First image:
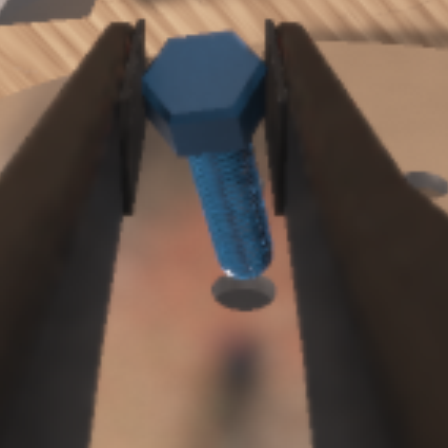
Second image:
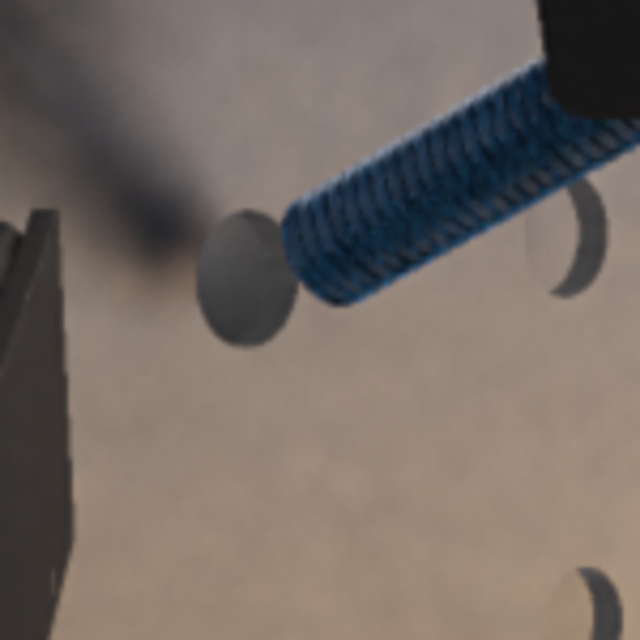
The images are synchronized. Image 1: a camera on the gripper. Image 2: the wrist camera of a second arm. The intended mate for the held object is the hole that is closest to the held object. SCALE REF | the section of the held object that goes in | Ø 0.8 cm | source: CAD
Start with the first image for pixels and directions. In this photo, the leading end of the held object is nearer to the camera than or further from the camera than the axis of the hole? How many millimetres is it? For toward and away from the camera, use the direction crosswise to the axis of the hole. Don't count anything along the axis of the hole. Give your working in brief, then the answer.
The first image: leading end at (245, 254), hole at (244, 290)
The second image: leading end at (321, 254), hole at (248, 279)
Let g be the gap along the axis, d the offset away from the first image's camera, and s the offset to the right in the first image
s ≈ 0.1 mm
In the first image it looks 4.8 mm out along the axis: 0.81 g + 0.59 d = 4.8
In the second image it looks -1.9 mm across the axis (down is positive): 0.99 d + 0.1 s = -1.9
Solving: g = 7.3 mm, d = -1.9 mm
Final answer: nearer, 1.9 mm
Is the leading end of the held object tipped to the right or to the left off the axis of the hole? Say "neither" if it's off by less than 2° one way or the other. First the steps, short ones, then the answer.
Leading end at (245, 254)
30 mm back along its center line: (211, 117)
If it were straight, that would be at (249, 49)
The difference has a component of 34.7 px to the left
At about 8.46 px/mm, that's 34.7 / 8.46 = 4.1 mm
Its tail end leans asin(4.1 / 30) = 8° that way, so its leading end points to the right
Final answer: right
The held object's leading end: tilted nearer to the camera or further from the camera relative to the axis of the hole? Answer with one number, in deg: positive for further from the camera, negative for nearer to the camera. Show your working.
If it were straight, the held object would be seen about 56° from end-on
It's seen about 31° from end-on
Its tail end leans 56 - 31 = 25° nearer to the camera, so its leading end points further from the camera
Final answer: 25
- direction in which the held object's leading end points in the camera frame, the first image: [0.16, 0.65, 0.75]
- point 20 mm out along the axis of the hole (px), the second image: (462, 291)
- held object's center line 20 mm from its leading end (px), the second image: (550, 123)
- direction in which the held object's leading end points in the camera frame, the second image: [-0.73, 0.37, 0.58]
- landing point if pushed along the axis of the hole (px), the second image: (245, 251)
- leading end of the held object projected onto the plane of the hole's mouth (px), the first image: (244, 298)
